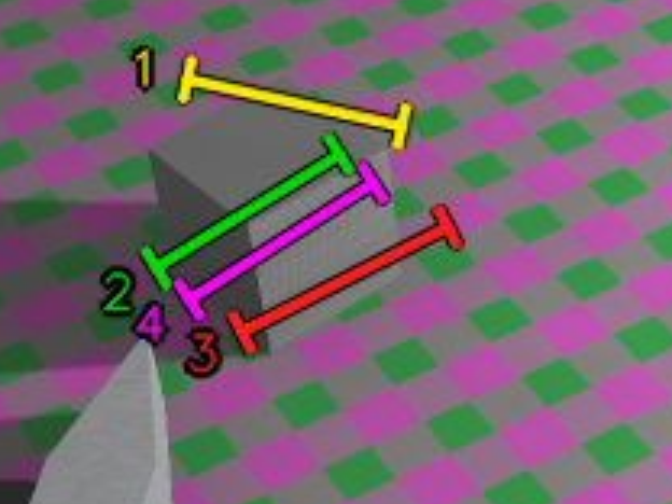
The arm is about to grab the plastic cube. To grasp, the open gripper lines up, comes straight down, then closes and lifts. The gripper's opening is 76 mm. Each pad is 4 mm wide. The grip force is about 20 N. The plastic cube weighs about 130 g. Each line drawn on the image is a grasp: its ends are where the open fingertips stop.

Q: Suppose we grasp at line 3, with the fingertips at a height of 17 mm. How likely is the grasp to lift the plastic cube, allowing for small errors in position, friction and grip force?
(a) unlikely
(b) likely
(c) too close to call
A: a
